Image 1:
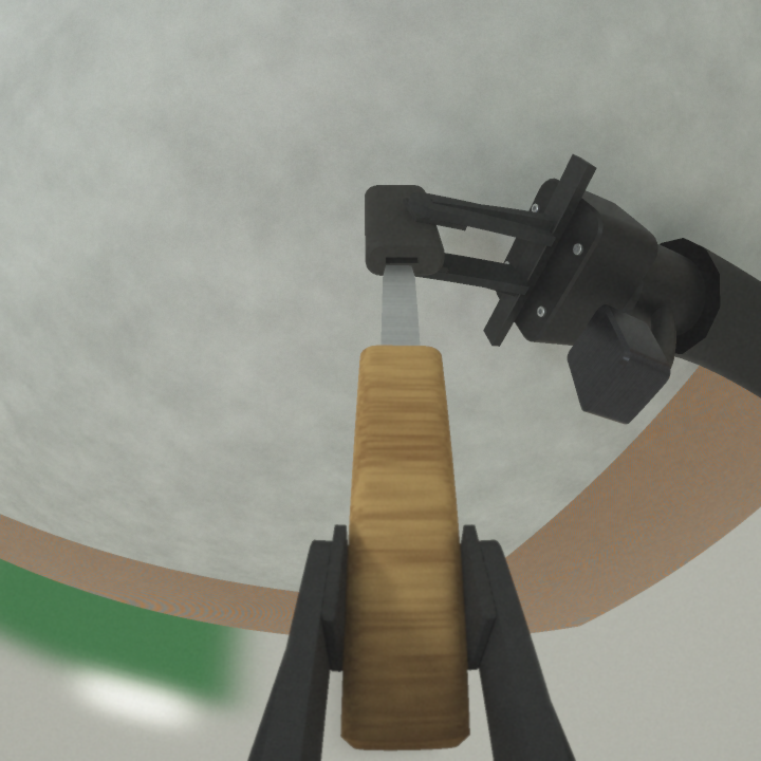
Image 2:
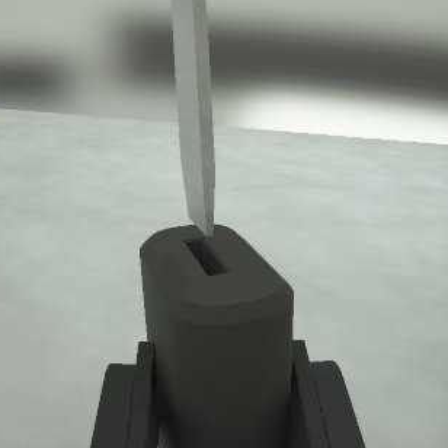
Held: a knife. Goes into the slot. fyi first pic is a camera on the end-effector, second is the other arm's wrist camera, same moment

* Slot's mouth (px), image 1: x=402, y=260
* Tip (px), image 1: x=398, y=266
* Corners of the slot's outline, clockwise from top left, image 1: x=386, y=258, x=418, y=257, x=418, y=263, x=385, y=264
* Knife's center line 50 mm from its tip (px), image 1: x=401, y=374
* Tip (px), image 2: x=200, y=226
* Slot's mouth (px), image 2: x=205, y=255
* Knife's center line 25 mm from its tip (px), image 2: x=188, y=26
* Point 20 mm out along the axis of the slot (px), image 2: x=198, y=98
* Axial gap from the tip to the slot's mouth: 3.4 mm
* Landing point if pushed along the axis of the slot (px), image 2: x=201, y=250
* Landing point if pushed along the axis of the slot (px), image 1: x=397, y=261
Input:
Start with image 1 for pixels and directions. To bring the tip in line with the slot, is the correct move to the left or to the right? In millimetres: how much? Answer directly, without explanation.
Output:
Right, 1.6 mm
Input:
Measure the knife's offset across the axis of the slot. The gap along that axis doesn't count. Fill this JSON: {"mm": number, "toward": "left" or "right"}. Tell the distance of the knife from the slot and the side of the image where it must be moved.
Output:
{"mm": 1.6, "toward": "right"}
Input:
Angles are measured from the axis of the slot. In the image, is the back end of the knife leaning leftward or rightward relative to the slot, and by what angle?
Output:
Leftward, 3°
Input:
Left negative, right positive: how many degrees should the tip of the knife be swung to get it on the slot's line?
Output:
-3°
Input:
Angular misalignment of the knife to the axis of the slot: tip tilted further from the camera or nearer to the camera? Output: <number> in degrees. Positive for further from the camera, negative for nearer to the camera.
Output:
1
